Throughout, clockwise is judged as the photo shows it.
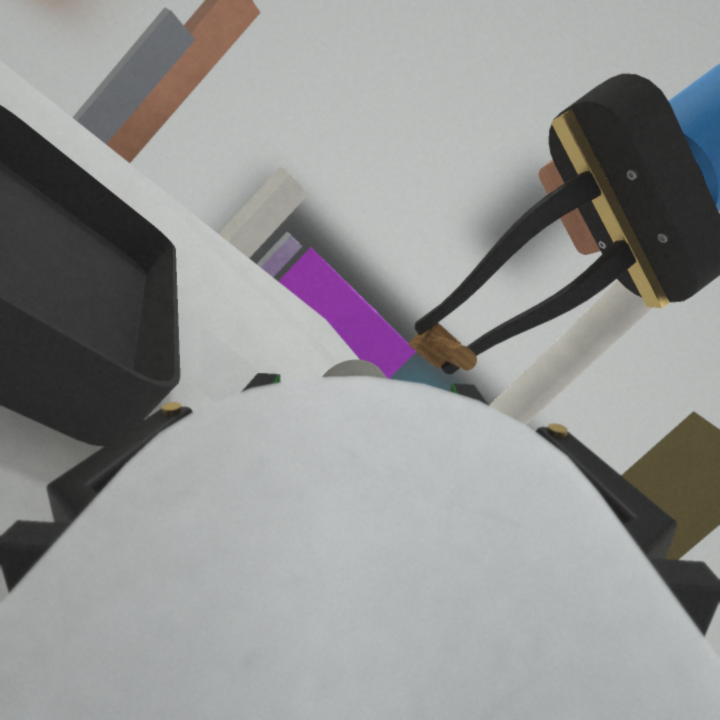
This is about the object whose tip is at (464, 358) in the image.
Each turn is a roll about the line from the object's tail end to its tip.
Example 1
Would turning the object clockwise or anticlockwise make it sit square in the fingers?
clockwise
